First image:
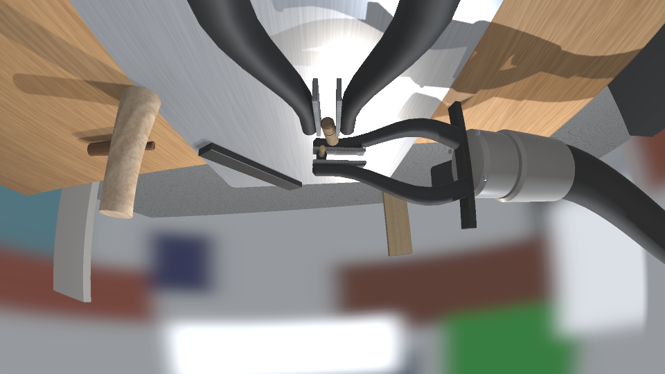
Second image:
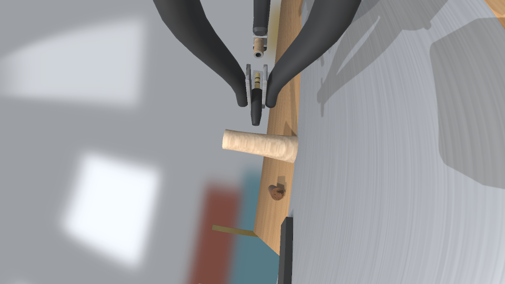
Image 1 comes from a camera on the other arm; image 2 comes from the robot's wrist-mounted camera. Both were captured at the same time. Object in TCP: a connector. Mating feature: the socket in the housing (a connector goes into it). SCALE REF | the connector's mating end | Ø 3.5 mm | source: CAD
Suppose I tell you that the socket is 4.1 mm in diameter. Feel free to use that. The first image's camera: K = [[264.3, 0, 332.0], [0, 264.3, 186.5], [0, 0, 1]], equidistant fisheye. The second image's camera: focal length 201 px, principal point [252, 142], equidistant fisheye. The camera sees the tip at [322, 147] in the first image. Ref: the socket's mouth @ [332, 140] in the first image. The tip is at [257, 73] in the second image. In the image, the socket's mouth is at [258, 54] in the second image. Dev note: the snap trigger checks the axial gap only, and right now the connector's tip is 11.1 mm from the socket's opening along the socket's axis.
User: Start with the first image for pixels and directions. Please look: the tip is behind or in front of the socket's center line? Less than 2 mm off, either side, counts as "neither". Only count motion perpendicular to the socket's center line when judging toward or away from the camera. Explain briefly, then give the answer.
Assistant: The first image: tip at [322, 147], socket at [332, 140]
The second image: tip at [257, 73], socket at [258, 54]
Let g be the gap along the axis, d the offset away from the first image's camera, and s the offset to the right in the first image
s ≈ -7.3 mm
In the first image it looks 2.4 mm out along the axis: 0.39 g - 0.92 d - 0.06 s = 2.4
In the second image it looks 13.1 mm out along the axis: 0.64 g + 0.24 d - 0.73 s = 13.1
Solving: g = 11.2 mm, d = 2.6 mm
=> behind
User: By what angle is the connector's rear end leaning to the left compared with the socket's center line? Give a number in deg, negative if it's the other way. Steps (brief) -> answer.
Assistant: Tip at [322, 147]
20 mm back along its center line: [321, 157]
If it were straight, that would be at [327, 157]
The difference has a component of 5.3 px to the left
At about 1.44 px/mm, that's 5.3 / 1.44 = 3.7 mm
Its rear end leans asin(3.7 / 20) = 11° that way, so its tip points to the right
=> 11
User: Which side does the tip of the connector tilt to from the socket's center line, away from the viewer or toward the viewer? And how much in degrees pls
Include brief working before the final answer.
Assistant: Tip at [322, 147]
20 mm back along its center line: [321, 157]
If it were straight, that would be at [327, 157]
The difference has a component of 2.0 px away from the viewer
At about 1.34 px/mm, that's 2.0 / 1.34 = 1.5 mm
Its rear end leans asin(1.5 / 20) = 4° that way, so its tip points toward the viewer
=> 4 degrees toward
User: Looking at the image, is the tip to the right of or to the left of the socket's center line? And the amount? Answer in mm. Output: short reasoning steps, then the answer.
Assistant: Tip at [322, 147], socket at [332, 140]
Gap along the axis ≈ 11.1 mm
Pushed straight in, it lands at [319, 140]
Its miss has a component of 12.6 px to the left
Scale that way ≈ 1.72 px/mm
Offset = 12.6 / 1.72 = 7.3 mm
=> 7.3 mm left
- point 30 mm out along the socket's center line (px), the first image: [338, 156]
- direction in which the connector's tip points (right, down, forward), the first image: [0.08, -0.20, -0.98]
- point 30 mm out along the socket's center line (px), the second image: [256, 86]
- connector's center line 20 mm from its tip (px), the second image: [256, 98]
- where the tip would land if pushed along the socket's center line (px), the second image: [258, 62]
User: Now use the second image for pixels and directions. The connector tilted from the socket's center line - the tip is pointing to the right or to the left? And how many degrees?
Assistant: 1 degree left
